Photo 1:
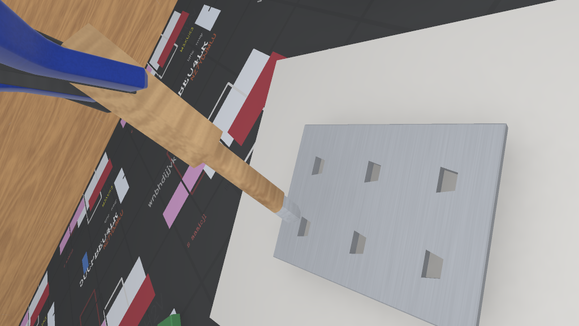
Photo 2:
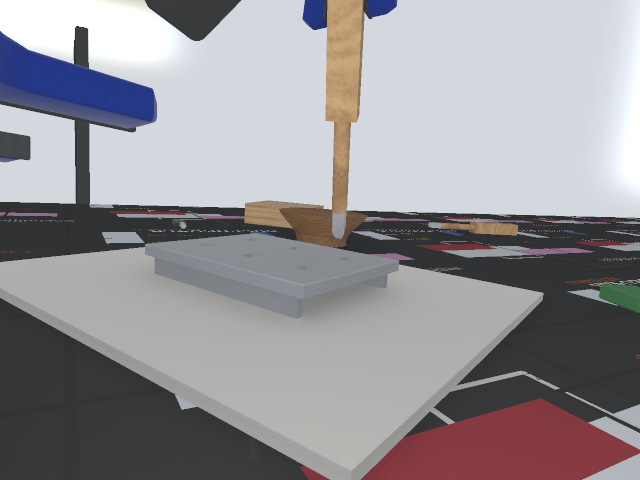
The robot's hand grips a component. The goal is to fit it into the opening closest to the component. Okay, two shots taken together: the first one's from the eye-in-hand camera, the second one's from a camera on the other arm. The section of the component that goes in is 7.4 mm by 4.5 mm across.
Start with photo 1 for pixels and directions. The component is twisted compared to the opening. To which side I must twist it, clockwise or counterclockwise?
Clockwise
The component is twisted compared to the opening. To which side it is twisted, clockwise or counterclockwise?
Counterclockwise
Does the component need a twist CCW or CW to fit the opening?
It needs a 28.0° twist CW.
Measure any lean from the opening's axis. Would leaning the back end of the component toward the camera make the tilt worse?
No
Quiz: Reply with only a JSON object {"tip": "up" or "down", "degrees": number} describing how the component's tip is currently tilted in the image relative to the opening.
{"tip": "down", "degrees": 19.4}
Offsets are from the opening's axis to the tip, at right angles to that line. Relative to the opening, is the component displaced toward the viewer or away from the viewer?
Toward the viewer
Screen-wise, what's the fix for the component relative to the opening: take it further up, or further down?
Take it further down on the screen.
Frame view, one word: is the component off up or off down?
up
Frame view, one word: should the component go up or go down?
down
